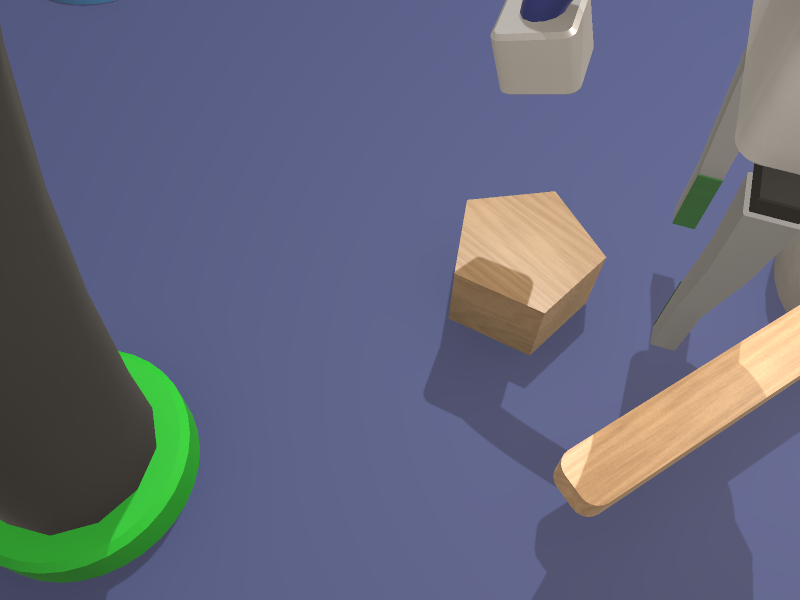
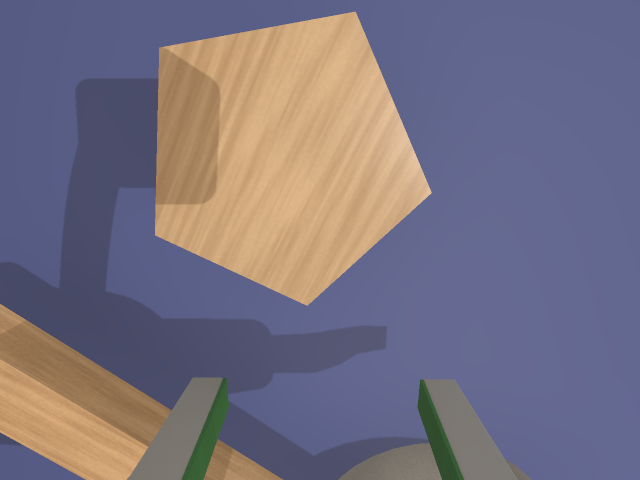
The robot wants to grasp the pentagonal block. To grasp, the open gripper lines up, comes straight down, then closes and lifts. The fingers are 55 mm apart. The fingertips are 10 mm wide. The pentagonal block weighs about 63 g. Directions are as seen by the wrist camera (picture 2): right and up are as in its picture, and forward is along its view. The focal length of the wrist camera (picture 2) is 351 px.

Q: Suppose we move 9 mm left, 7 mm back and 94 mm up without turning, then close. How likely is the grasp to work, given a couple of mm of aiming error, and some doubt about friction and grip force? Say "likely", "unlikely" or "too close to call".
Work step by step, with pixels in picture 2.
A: Open fingertips: [187, 54] and [391, 54]
Their height above the table: 13 mm
Way in: clear.
The fingers overlap it by 24 mm from their tips.
Width at the pads: 43 mm
Once gripped, the pads press on it about 20° from head-on.
Weight: about 63 g
Center of mass: [289, 162], 27 mm horizontally from the middle of where it's gripped
The pads can hold that.
Answer: likely

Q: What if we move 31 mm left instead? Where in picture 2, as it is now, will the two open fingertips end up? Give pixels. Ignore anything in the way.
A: [121, 392] and [311, 393]

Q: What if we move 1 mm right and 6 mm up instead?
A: [230, 370] and [421, 372]

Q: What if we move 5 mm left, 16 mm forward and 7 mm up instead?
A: [226, 350] and [391, 351]

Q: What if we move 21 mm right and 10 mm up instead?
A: [299, 356] and [490, 357]

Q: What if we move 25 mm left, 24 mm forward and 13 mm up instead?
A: [177, 325] and [330, 326]
